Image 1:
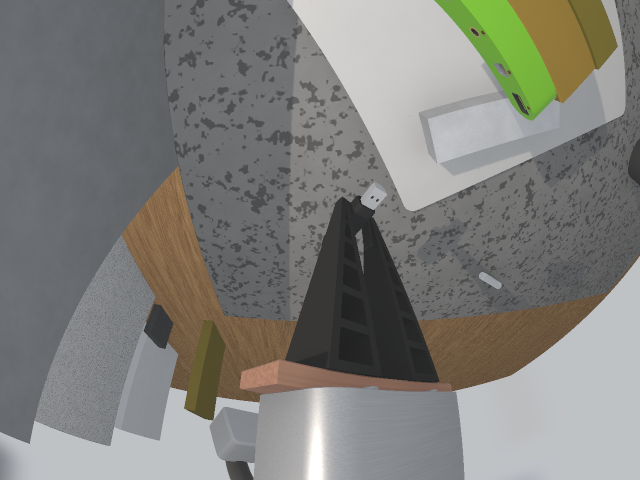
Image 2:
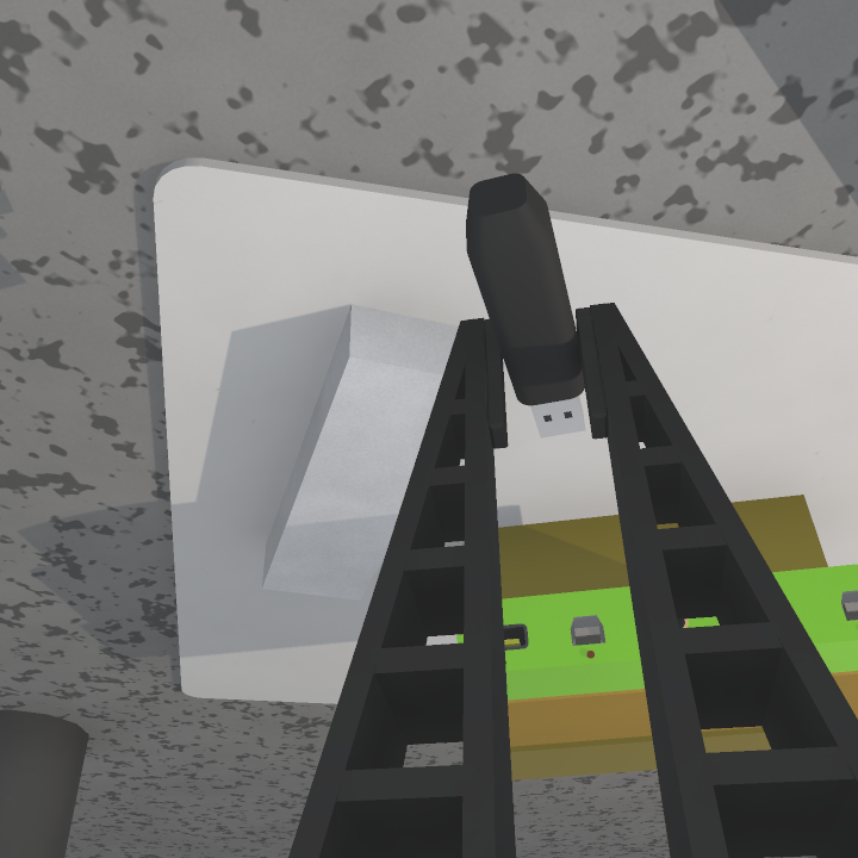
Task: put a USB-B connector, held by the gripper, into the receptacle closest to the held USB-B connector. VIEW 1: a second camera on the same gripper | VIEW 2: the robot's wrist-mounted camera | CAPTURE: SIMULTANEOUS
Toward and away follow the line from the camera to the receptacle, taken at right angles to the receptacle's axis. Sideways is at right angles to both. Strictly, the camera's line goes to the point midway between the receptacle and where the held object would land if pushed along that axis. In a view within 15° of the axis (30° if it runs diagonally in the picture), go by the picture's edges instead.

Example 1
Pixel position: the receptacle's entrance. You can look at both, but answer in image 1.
(501, 69)

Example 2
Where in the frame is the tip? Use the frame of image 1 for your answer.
(380, 187)

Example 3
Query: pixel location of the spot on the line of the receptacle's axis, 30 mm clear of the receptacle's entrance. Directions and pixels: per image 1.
(462, 106)

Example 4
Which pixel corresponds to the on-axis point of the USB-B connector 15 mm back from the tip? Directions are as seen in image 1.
(363, 207)

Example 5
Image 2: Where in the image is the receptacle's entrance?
(587, 630)

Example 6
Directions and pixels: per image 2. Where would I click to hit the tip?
(561, 418)

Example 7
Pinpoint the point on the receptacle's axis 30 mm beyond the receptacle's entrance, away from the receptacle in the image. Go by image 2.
(584, 577)

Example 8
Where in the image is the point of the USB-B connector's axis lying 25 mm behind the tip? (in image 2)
(535, 327)

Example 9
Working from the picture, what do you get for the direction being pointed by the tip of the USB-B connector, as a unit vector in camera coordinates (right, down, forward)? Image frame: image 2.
[0.28, 0.57, 0.77]

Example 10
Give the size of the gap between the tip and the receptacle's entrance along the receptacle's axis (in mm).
89.3

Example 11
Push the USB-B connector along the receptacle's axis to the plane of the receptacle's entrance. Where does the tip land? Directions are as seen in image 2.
(577, 623)

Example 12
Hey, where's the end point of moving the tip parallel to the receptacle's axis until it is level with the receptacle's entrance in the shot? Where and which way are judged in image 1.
(500, 72)

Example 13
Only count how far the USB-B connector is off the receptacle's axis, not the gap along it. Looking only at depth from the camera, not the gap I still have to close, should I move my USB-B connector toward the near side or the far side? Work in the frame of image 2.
Toward the near side.

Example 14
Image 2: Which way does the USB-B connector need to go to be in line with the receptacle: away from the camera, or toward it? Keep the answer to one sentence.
It needs to go toward the camera.

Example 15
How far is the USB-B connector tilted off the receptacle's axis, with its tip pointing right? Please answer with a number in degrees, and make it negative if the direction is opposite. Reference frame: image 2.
7

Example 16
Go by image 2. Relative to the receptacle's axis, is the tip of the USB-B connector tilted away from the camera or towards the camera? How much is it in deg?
1° away
